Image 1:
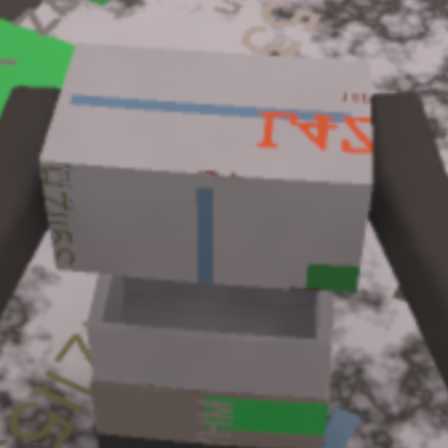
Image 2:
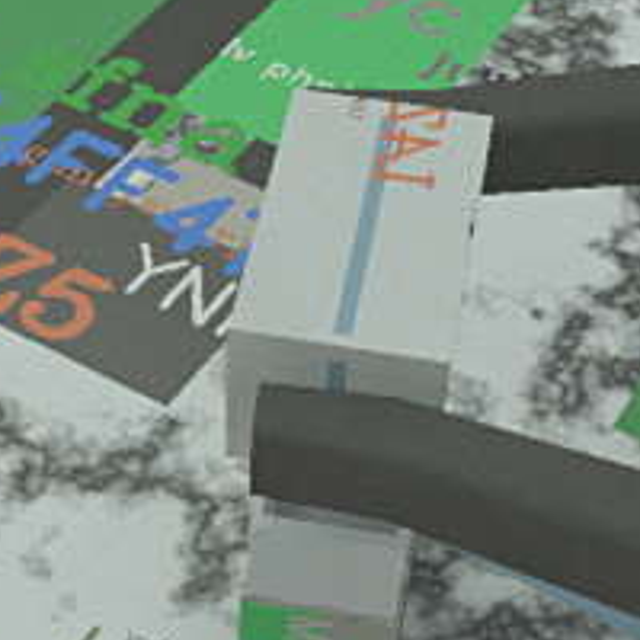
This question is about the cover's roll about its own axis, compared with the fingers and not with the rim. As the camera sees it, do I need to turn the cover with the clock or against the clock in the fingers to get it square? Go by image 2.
against
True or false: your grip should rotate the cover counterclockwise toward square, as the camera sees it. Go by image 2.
True
